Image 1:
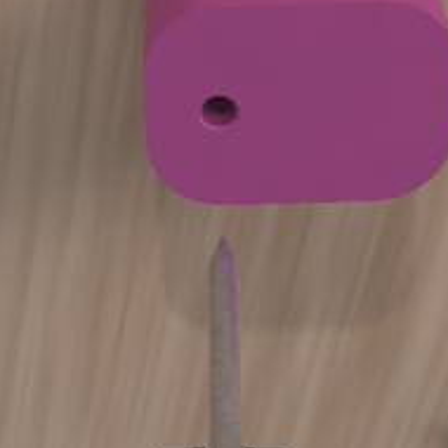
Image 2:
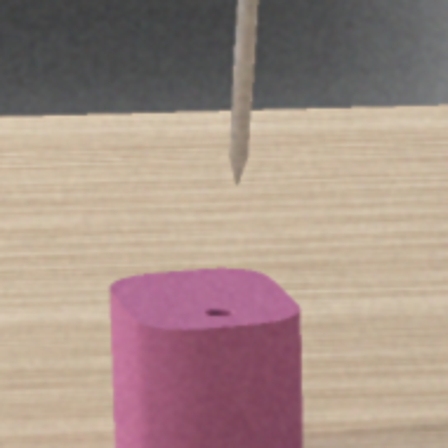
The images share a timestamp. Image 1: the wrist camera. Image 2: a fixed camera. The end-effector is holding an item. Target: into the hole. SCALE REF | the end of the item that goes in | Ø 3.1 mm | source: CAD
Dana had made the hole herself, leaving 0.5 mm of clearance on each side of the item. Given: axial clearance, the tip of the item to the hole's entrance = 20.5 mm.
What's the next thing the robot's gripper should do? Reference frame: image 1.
Tilt the item's back end 5° to the near side, pivoting on its tip. Shift the item 3 mm to the near side. Then guide it straight in.
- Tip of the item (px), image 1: (223, 238)
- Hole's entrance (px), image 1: (218, 113)
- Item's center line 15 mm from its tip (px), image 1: (224, 337)
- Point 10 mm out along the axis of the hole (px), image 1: (220, 159)
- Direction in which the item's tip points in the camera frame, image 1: [0.02, -0.62, 0.79]
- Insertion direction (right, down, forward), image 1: [0.01, -0.55, 0.83]
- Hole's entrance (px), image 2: (219, 312)
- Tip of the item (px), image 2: (236, 184)
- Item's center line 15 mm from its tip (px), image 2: (242, 91)
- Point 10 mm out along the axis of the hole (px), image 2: (218, 251)
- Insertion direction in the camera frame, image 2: [0.00, 0.96, 0.27]
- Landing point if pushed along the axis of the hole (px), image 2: (239, 310)
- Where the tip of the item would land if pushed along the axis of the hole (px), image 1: (218, 136)

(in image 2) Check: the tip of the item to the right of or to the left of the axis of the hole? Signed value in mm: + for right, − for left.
3
